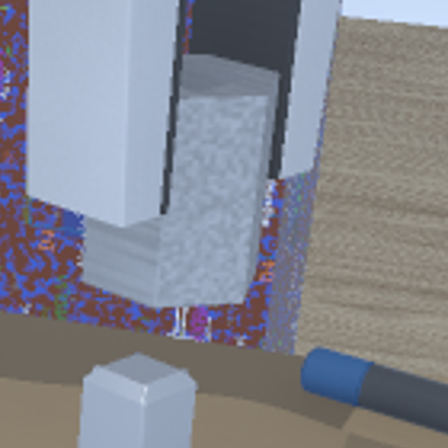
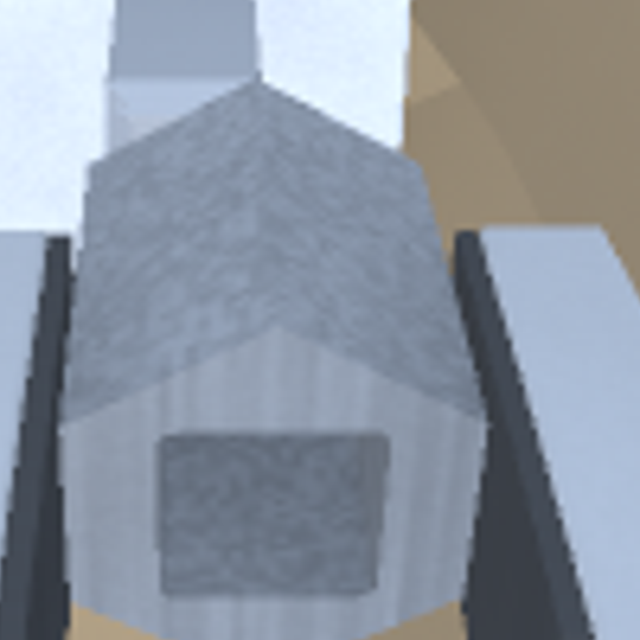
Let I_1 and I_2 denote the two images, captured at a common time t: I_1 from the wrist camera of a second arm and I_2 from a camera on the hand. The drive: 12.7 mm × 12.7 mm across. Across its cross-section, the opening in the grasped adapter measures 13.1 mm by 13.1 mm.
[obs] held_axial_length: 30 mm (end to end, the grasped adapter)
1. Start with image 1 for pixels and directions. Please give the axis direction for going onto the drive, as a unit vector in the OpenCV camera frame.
[-0.04, 0.87, 0.49]
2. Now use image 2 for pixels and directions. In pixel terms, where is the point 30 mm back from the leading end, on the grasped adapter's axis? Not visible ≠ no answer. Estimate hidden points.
(271, 517)
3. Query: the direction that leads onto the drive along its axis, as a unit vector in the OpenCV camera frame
[0.00, -0.43, 0.90]
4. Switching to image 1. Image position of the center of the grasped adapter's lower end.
(169, 278)
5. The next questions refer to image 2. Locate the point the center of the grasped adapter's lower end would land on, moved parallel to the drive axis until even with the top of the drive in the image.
(247, 157)
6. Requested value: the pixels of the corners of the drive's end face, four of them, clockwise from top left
(118, 103), (249, 103), (247, 216), (120, 216)
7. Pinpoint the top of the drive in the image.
(183, 161)
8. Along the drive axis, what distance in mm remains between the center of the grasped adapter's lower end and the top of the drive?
13 mm
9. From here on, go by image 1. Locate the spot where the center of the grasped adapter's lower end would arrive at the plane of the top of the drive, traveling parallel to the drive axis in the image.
(161, 359)
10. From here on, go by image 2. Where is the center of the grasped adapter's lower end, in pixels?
(252, 243)
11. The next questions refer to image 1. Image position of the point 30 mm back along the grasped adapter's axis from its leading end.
(189, 76)
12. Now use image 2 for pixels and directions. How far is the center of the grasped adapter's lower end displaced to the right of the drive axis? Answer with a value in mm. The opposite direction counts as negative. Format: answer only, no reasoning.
+5
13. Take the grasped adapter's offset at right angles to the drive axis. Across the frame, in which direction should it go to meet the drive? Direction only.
left
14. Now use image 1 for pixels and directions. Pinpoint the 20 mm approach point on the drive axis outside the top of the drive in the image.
(153, 241)
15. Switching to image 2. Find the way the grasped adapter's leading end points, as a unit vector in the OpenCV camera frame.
[0.00, -0.43, 0.90]
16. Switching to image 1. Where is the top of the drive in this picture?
(141, 368)
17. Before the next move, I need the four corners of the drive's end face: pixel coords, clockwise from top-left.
(92, 366), (137, 349), (190, 370), (145, 388)
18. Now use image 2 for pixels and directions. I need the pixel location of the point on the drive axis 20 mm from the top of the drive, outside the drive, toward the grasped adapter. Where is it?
(182, 300)
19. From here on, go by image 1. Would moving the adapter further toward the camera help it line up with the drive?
Yes
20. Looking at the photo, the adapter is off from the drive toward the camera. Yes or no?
No
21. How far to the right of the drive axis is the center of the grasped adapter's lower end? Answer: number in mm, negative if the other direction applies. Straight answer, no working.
+3
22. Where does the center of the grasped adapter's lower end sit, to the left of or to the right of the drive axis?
Right
